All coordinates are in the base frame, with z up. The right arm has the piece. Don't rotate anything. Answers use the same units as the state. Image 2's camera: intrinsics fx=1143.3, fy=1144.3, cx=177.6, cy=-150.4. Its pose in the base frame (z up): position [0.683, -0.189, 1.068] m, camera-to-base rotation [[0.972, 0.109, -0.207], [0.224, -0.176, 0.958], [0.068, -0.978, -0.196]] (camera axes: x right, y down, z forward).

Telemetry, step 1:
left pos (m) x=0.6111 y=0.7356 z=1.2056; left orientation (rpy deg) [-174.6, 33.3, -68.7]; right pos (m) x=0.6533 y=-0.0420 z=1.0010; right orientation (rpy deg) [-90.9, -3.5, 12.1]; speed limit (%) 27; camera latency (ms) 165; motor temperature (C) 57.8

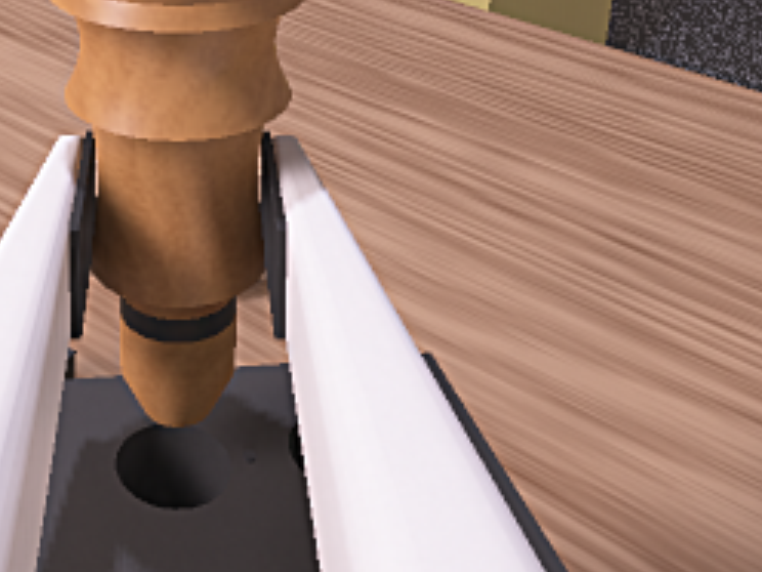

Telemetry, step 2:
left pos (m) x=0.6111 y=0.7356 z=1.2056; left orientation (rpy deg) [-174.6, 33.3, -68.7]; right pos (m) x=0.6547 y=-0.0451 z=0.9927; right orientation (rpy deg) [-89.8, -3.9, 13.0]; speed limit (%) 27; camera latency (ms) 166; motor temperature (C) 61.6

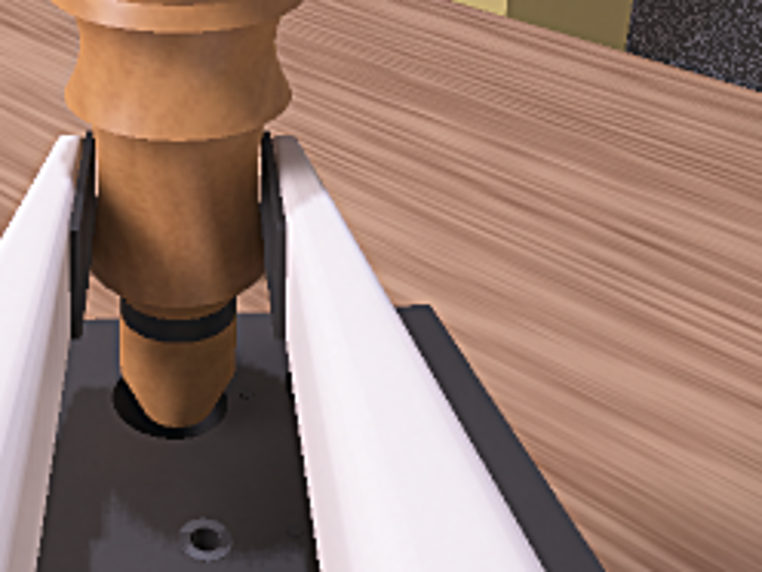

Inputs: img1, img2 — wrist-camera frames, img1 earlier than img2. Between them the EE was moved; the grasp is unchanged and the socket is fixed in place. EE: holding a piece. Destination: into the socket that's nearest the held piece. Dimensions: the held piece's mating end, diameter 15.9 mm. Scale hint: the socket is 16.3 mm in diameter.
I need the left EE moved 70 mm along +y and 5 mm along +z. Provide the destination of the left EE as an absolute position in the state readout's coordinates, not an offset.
x=0.6111 y=0.8056 z=1.2106
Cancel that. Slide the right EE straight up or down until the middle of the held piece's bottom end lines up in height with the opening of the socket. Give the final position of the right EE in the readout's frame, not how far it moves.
x=0.6547 y=-0.0451 z=0.9922
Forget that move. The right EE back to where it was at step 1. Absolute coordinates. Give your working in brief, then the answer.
Now at x=0.6547 y=-0.0451 z=0.9927
Move by x=-0.0014 y=0.0031 z=0.0083
x: 0.6547 - 0.0014 = 0.6533
y: -0.0451 + 0.0031 = -0.0420
z: 0.9927 + 0.0083 = 1.0010
So: x=0.6533 y=-0.0420 z=1.0010
